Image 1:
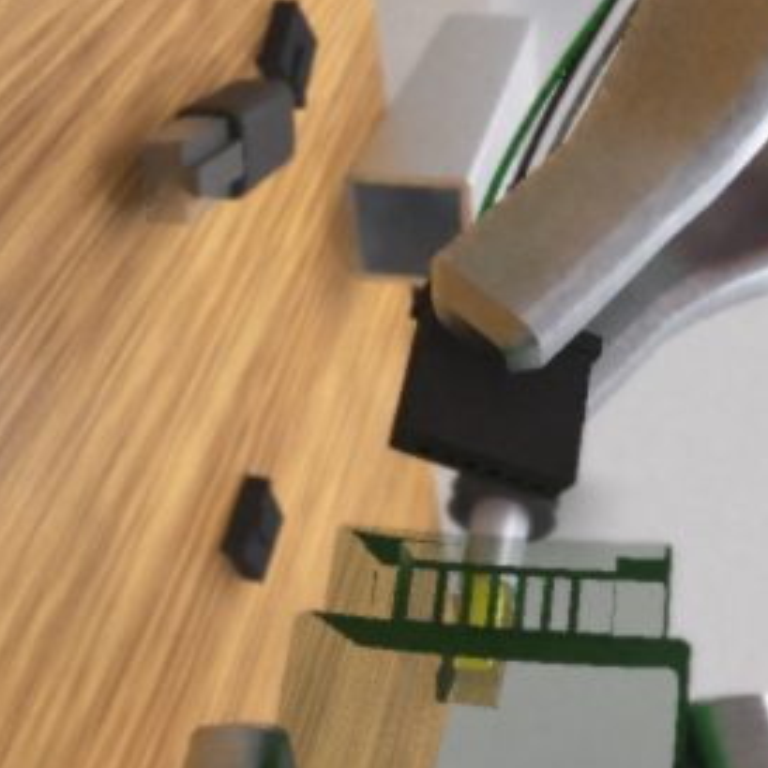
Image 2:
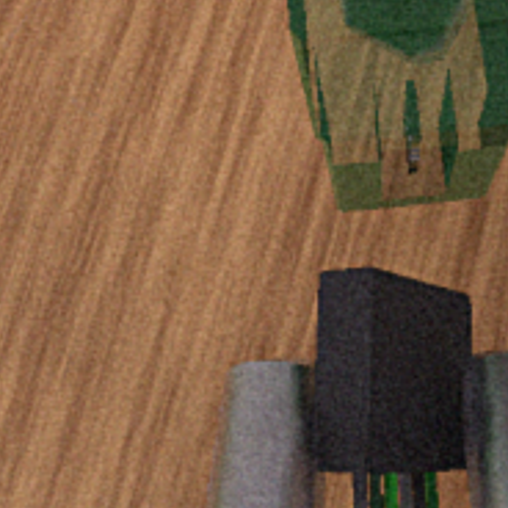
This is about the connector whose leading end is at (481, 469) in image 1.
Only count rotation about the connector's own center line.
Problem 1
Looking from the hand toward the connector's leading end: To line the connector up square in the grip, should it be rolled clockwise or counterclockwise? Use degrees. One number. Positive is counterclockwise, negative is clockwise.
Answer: -31

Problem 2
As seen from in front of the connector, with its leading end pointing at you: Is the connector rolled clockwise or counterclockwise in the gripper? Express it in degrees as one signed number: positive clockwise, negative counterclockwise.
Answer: 31

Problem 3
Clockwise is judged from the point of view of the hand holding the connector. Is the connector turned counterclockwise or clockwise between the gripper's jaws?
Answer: counterclockwise

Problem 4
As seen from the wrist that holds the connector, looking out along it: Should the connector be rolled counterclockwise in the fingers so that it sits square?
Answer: no
